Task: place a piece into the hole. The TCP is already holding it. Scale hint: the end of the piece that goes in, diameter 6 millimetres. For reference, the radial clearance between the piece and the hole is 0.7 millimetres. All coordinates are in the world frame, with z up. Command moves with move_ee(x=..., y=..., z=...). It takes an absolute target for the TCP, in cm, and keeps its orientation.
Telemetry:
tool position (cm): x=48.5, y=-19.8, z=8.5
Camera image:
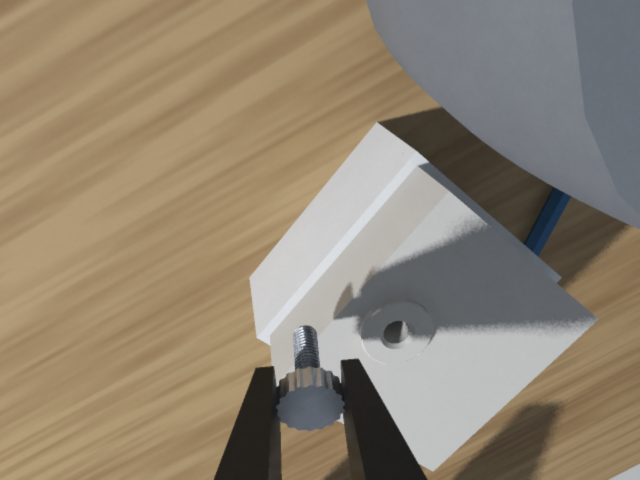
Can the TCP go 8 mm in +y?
move_ee(x=48.5, y=-19.0, z=8.5)
